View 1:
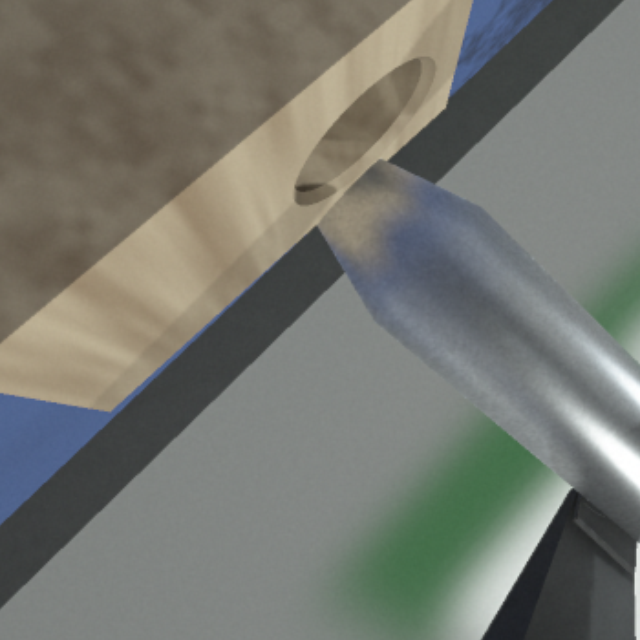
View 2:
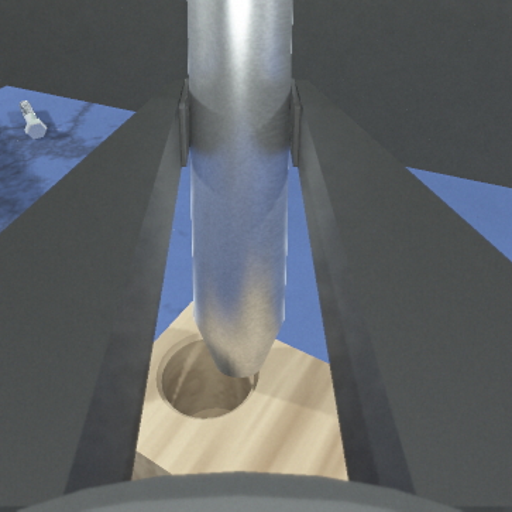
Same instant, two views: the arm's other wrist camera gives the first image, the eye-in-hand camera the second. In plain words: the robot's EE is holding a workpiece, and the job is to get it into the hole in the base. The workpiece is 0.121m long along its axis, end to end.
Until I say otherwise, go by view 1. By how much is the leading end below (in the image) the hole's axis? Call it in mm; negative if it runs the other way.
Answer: +8.5
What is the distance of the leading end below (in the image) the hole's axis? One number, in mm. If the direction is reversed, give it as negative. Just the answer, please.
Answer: +8.5
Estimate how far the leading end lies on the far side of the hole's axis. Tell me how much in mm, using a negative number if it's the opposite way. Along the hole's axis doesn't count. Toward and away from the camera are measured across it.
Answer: +4.2
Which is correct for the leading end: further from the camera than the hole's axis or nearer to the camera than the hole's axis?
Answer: Further
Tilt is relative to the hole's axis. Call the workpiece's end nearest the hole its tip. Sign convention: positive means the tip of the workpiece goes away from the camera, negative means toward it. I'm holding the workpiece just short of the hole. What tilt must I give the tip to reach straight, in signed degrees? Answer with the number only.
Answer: 10
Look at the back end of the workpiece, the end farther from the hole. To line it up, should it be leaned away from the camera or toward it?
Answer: Toward it
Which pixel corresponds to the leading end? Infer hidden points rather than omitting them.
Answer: (349, 192)
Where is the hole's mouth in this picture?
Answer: (367, 133)
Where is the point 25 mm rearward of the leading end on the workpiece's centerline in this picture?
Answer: (469, 301)
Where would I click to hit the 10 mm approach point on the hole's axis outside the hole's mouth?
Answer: (418, 183)
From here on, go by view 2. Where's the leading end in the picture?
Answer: (239, 359)
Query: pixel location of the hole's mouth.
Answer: (207, 371)
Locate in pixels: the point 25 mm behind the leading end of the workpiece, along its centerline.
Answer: (239, 283)
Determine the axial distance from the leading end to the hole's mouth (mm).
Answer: 2.9 mm
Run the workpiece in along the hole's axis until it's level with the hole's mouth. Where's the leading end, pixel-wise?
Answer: (239, 366)
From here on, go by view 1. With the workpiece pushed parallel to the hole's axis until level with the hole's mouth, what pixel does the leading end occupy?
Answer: (334, 178)
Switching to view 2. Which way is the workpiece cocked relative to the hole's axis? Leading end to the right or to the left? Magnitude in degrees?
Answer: Left, 3°
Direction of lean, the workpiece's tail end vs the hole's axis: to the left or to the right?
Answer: Right
